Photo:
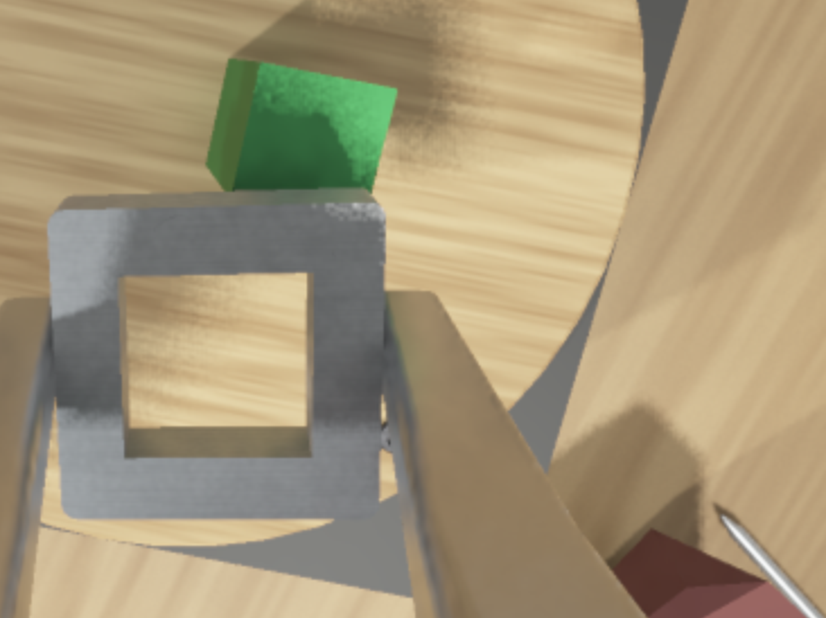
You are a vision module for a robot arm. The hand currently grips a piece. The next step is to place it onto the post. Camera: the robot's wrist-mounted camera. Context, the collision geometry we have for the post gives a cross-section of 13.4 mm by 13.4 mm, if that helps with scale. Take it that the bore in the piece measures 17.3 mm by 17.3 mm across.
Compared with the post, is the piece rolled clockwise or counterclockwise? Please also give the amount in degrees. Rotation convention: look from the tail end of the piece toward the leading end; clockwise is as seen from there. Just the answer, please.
Counterclockwise, 13°
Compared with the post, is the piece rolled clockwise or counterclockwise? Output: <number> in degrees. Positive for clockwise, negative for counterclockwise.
-13
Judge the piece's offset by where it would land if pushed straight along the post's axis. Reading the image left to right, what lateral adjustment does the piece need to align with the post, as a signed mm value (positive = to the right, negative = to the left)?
+9.2 mm
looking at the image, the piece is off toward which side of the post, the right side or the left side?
the left side
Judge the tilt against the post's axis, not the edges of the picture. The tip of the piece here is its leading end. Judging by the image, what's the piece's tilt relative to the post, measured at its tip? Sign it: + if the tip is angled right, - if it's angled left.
4°
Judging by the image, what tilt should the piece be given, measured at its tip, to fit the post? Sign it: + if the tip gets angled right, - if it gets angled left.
-4°
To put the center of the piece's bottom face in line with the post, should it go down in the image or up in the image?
Up
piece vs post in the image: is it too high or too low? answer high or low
low
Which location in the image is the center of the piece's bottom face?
(216, 342)
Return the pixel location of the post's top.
(313, 144)
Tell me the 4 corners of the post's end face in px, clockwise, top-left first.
(260, 61), (397, 89), (363, 225), (230, 199)
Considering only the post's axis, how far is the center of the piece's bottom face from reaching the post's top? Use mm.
Hard to tell from nearly end-on: probably 1 to 14 mm. A look from the side would help.
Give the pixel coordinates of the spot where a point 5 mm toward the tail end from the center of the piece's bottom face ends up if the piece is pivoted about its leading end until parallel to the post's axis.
(220, 354)
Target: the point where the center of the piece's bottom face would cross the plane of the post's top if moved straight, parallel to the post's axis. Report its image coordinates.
(212, 332)
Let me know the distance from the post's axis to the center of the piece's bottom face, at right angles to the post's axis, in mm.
20.9 mm
